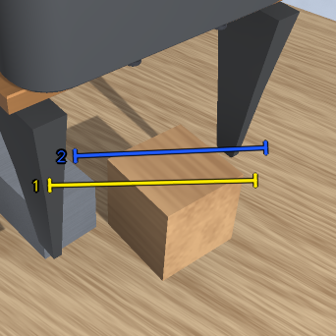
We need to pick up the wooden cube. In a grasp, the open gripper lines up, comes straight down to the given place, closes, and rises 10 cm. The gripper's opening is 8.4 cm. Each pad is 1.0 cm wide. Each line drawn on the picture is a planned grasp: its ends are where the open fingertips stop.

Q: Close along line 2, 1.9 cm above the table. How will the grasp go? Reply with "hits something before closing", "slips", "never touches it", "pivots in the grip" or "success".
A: slips
